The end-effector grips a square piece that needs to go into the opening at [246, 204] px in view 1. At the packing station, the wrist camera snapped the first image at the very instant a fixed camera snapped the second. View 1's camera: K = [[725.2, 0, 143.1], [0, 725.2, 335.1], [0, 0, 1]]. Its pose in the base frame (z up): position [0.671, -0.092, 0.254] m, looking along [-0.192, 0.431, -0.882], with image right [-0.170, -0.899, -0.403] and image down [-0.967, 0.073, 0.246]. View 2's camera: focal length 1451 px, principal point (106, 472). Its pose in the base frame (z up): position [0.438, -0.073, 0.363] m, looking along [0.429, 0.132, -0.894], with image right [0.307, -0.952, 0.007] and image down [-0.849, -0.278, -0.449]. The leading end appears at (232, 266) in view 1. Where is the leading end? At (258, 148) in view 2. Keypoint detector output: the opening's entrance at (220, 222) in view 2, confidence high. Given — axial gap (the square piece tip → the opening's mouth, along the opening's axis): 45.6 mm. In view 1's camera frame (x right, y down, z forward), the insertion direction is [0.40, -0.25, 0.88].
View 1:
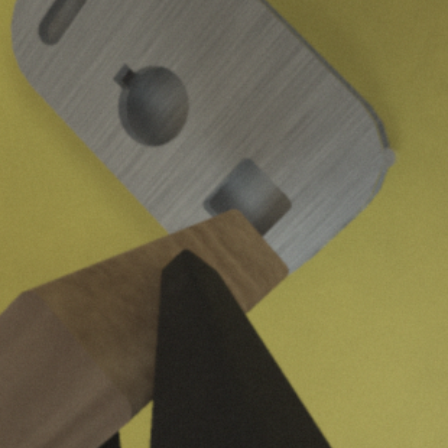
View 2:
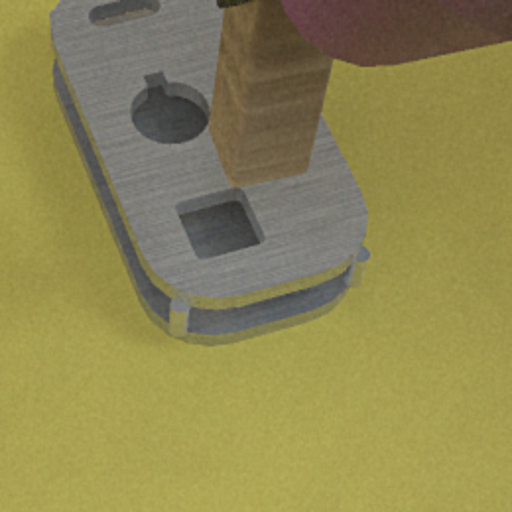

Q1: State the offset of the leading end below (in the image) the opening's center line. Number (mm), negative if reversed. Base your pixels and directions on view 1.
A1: 12.5
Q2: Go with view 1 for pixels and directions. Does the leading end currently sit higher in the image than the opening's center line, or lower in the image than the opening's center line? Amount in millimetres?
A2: 12.5 mm lower
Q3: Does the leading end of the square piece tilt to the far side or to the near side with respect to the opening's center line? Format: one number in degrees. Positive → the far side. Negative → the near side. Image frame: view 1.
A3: 1
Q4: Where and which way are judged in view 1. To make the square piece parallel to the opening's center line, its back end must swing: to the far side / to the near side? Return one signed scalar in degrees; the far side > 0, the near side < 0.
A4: 1
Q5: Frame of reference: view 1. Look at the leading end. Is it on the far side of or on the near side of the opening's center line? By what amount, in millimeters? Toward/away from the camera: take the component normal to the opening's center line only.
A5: 5.4 mm to the near side
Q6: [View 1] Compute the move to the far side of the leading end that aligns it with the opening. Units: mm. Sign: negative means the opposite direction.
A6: 5.4
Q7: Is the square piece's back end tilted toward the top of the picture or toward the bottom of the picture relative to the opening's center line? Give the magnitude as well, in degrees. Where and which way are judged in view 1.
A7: 1° down
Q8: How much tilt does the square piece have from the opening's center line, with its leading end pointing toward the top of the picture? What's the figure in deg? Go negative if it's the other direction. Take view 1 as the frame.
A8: 1
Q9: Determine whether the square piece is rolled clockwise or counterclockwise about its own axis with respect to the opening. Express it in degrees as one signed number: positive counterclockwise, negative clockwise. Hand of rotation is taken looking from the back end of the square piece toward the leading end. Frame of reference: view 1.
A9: -3
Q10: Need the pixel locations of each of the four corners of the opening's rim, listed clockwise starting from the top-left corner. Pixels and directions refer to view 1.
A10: (246, 154), (294, 204), (246, 253), (200, 204)
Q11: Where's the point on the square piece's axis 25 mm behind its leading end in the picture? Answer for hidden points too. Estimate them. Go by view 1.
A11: (195, 290)
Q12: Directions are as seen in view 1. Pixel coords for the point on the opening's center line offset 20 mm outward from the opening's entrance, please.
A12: (224, 211)
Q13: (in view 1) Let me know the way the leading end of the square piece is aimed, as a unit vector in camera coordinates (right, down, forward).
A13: [0.38, -0.26, 0.89]
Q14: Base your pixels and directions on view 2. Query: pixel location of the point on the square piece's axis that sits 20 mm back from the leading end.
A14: (268, 89)
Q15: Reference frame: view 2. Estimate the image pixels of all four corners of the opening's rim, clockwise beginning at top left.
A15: (173, 203), (241, 185), (267, 242), (198, 261)
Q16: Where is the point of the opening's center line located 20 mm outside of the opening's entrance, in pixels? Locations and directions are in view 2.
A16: (226, 173)
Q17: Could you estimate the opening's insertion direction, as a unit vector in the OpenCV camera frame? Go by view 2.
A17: [-0.01, 0.45, 0.89]
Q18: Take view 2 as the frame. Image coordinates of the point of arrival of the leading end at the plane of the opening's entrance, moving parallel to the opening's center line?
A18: (240, 264)
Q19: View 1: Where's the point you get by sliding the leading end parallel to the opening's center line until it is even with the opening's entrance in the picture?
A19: (281, 239)
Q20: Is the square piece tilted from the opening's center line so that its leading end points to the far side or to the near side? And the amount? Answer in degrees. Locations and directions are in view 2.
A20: 1° to the far side
